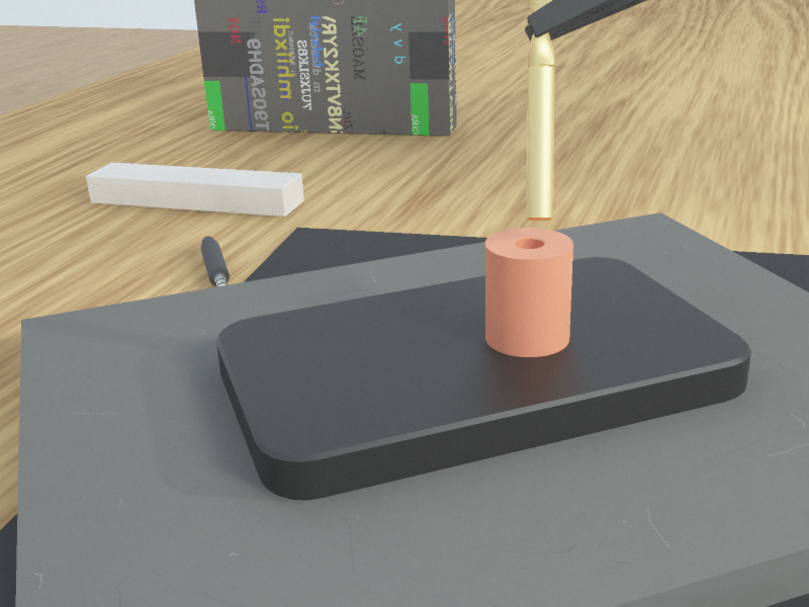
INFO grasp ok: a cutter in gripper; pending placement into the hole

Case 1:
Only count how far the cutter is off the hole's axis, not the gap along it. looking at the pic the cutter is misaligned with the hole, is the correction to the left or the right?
to the left
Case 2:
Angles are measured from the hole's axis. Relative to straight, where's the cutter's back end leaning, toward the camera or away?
It's leaning away from the camera.
